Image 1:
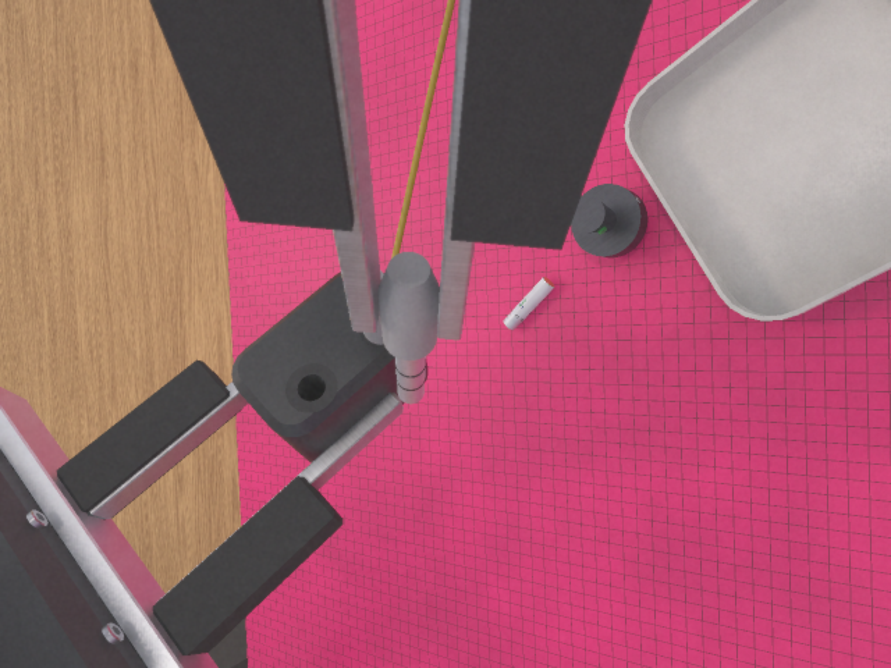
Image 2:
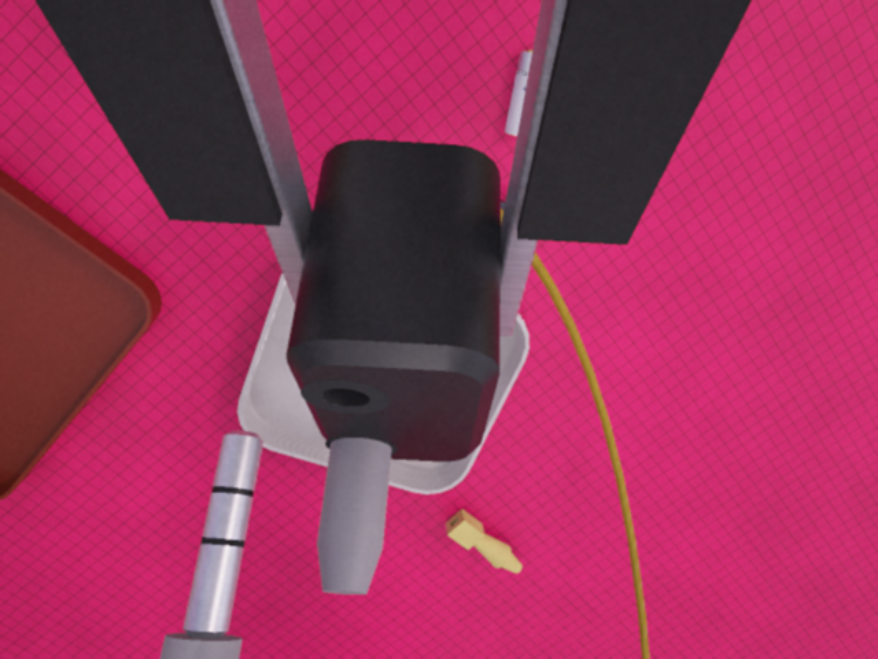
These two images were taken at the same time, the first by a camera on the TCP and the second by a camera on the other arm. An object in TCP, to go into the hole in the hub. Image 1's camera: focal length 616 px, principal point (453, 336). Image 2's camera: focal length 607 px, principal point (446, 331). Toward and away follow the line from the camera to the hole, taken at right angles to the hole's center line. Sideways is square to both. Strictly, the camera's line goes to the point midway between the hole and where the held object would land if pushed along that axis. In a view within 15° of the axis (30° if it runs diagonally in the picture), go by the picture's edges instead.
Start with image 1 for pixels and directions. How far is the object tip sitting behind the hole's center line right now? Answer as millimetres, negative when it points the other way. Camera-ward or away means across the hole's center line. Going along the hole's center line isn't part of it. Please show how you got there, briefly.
Image 1: leading end at (411, 392), hole at (311, 387)
Image 2: leading end at (244, 433), hole at (345, 397)
Let g be the gap along the axis, d the offset away from image 1's camera, and s the offset to the right in image 1
s ≈ 20.2 mm
In image 1 it looks -14.9 mm out along the axis: 0.41 g + 0.9 d - 0.15 s = -14.9
In image 2 it looks 7.6 mm out along the axis: 0.93 g + 0.03 d + 0.36 s = 7.6
Solving: g = 0.8 mm, d = -13.5 mm
Answer: -13.5
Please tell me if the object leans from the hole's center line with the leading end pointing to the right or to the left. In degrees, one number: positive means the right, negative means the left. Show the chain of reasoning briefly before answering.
Leading end at (411, 392)
50 mm back along its center line: (409, 281)
If it were straight, that would be at (381, 295)
The difference has a component of 31.5 px to the right
At about 6.02 px/mm, that's 31.5 / 6.02 = 5.2 mm
Its back end leans asin(5.2 / 50) = 6° that way, so its leading end points to the left
Answer: -6
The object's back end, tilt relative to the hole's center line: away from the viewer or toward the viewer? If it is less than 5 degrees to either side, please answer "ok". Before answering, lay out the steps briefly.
Leading end at (411, 392)
50 mm back along its center line: (409, 281)
If it were straight, that would be at (381, 295)
The difference has a component of 1.2 px away from the viewer
At about 5.38 px/mm, that's 1.2 / 5.38 = 0.2 mm
Its back end leans asin(0.2 / 50) = 0° that way
Answer: ok
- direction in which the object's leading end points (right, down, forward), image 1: [-0.05, 0.45, 0.89]
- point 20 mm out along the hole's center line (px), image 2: (326, 545)
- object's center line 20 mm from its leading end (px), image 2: (218, 563)
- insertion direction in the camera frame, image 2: [0.04, -0.88, 0.47]
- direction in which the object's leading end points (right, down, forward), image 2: [0.07, -0.92, 0.38]
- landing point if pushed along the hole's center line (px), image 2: (245, 427)
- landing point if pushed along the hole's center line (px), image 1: (411, 394)
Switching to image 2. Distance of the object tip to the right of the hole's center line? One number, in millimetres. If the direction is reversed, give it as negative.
-13.9
